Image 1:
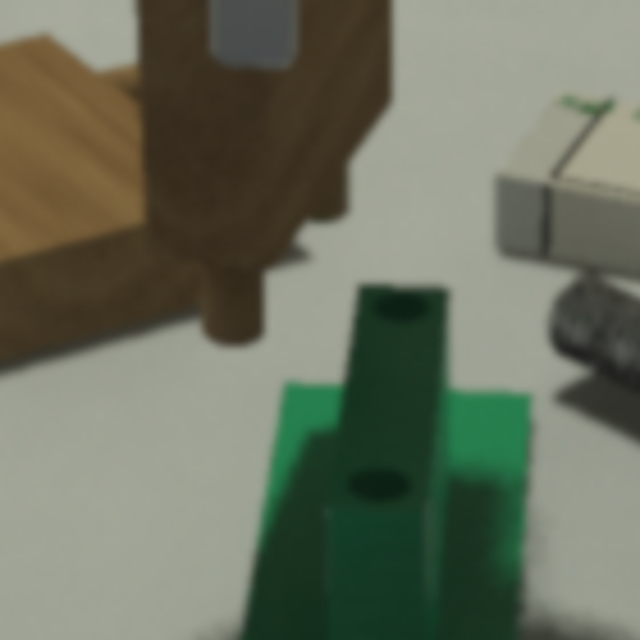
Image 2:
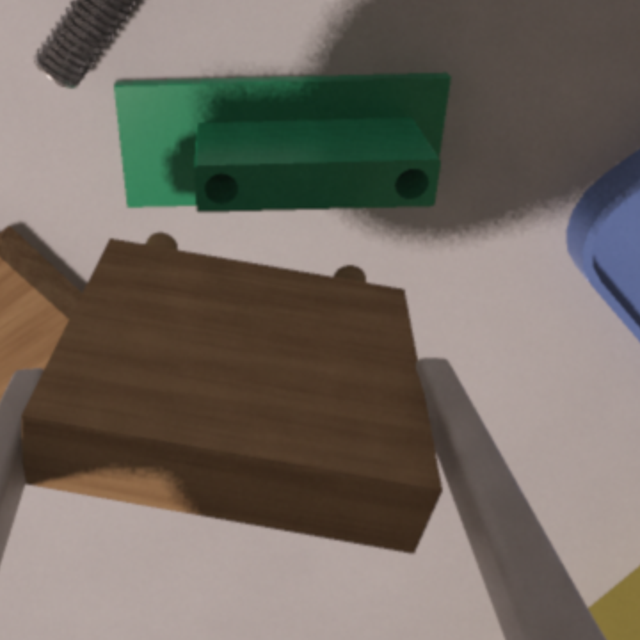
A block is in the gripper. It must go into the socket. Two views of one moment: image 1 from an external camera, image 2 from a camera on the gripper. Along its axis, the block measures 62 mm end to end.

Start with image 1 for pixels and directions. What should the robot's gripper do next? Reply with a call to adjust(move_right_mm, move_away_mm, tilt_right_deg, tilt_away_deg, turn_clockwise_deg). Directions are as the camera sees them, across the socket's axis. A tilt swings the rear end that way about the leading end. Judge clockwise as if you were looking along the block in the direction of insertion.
adjust(12.8, -14.9, -1, -7, -9)

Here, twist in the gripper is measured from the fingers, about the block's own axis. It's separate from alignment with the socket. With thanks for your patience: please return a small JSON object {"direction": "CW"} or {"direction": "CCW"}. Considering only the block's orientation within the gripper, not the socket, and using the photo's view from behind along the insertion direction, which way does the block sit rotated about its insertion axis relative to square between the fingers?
{"direction": "CW"}

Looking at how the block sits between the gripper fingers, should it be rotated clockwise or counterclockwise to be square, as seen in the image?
Counterclockwise

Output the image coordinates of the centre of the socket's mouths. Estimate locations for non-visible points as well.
[390, 392]

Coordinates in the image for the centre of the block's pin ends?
[278, 273]

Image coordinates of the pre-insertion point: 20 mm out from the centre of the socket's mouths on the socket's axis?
[388, 236]

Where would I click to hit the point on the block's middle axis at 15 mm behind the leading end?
[276, 150]

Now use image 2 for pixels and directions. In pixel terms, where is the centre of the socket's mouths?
[316, 186]

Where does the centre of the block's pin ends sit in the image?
[255, 261]

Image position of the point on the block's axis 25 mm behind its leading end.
[245, 331]

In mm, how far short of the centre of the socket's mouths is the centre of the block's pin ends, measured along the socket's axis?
7.5 mm

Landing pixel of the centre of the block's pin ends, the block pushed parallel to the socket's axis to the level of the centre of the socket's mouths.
[254, 243]

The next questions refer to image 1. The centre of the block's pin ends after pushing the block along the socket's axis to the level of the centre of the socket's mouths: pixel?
[281, 330]

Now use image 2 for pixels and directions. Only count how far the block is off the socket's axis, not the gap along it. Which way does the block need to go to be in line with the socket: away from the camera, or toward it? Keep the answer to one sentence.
It needs to go toward the camera.

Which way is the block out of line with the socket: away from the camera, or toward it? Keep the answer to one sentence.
It is out of line away from the camera.

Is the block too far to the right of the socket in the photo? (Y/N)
N

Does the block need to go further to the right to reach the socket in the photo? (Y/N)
Y
